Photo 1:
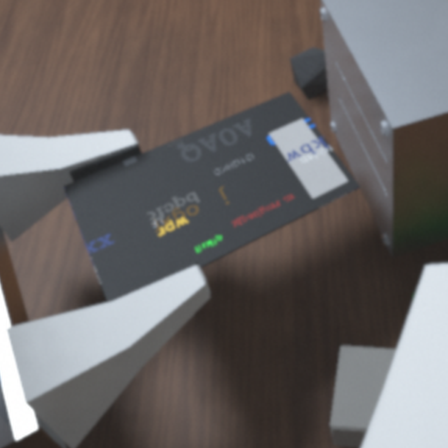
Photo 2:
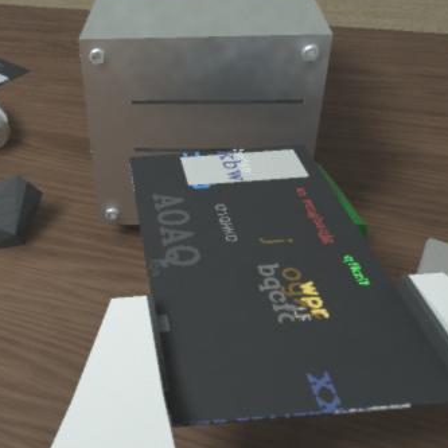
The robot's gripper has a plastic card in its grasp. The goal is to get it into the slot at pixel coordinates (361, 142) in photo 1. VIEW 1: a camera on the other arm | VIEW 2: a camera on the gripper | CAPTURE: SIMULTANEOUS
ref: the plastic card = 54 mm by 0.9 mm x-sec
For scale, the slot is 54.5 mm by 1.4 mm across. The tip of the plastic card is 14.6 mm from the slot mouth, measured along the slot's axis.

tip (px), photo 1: (322, 136)
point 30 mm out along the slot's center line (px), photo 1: (285, 165)
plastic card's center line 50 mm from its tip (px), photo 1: (193, 195)
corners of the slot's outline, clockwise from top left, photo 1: (339, 96), (386, 192), (386, 194), (339, 98)
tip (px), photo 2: (216, 151)
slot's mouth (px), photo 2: (214, 150)
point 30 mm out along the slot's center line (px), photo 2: (217, 207)
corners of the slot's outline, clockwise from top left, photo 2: (137, 148), (296, 149), (295, 152), (137, 151)
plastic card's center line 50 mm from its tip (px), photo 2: (263, 269)
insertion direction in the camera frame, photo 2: [0.13, -0.56, 0.82]
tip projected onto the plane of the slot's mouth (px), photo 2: (215, 126)
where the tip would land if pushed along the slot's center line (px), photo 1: (360, 125)

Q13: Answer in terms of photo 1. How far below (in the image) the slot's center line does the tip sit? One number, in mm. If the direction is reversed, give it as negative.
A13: -6

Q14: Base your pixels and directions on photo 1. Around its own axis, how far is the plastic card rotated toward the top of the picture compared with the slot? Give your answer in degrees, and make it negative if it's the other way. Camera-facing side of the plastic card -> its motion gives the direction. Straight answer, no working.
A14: -2

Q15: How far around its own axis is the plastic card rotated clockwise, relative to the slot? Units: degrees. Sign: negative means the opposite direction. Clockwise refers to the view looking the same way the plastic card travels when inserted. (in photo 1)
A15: 2

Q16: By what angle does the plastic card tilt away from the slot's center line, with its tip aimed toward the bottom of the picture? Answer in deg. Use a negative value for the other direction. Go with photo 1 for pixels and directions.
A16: -8

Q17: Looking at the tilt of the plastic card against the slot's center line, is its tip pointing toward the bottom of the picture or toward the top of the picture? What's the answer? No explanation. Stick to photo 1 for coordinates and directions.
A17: up

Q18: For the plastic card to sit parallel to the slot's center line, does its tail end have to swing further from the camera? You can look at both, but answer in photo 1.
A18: yes

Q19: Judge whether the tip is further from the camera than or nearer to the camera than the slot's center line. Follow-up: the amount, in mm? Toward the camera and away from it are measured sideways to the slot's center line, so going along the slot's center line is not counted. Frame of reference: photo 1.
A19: nearer, 7 mm

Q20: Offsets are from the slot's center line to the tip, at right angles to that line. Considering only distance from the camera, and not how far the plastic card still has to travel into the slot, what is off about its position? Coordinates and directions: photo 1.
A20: It is too close to the camera
